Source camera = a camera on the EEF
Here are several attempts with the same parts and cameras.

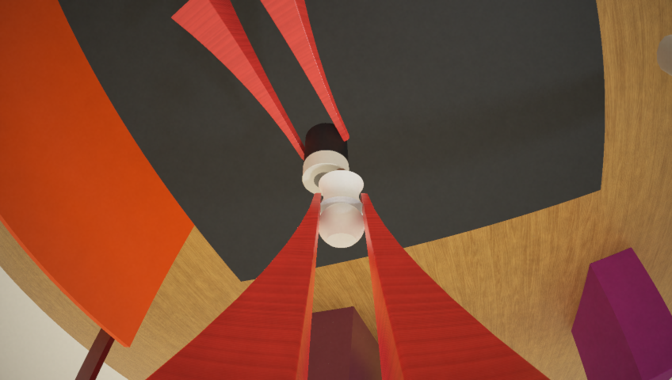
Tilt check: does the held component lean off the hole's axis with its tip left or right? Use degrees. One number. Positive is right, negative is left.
1

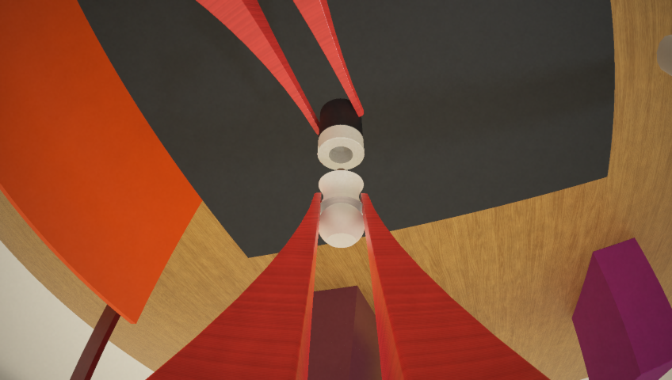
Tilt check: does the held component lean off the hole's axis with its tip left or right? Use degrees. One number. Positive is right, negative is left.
0

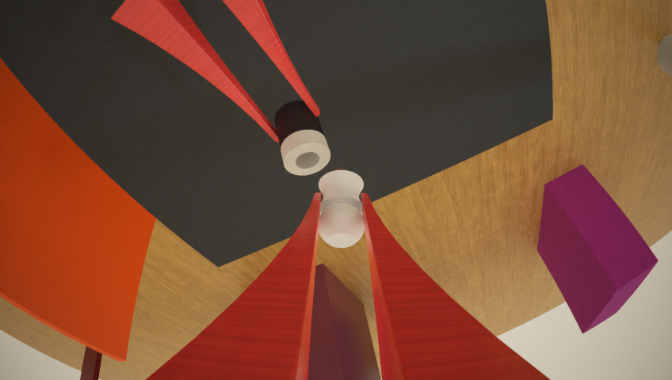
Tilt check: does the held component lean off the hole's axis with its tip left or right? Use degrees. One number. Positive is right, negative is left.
14

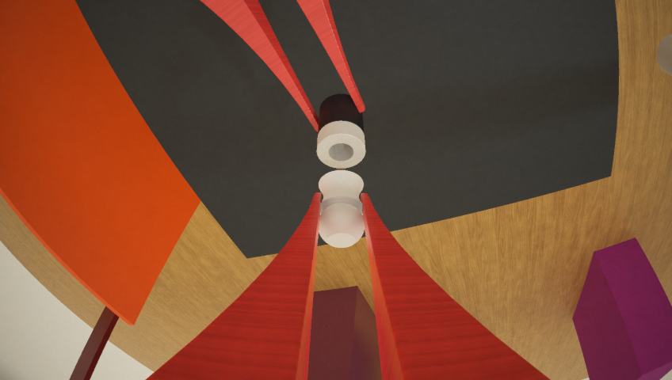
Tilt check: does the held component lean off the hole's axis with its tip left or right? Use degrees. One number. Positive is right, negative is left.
0

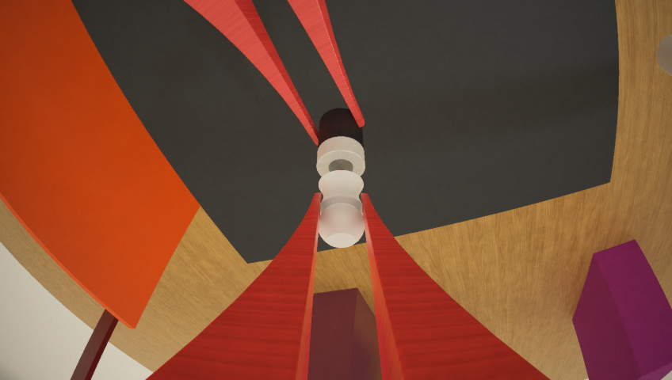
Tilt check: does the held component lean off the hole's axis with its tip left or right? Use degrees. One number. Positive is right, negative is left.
0

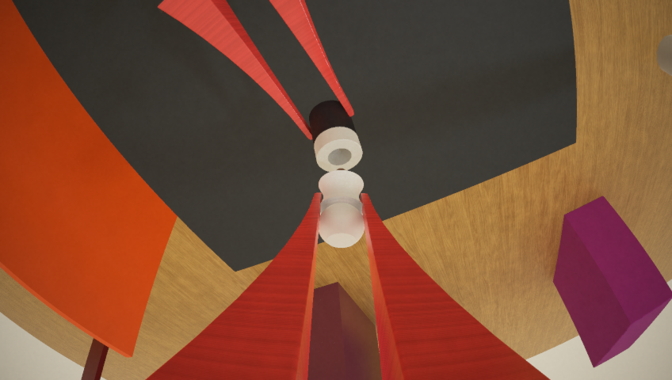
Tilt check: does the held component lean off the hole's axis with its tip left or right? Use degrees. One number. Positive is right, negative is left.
10

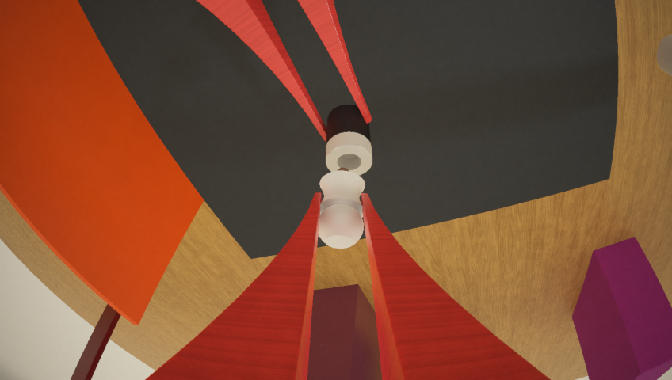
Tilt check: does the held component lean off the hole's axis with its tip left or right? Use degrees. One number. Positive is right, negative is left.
3
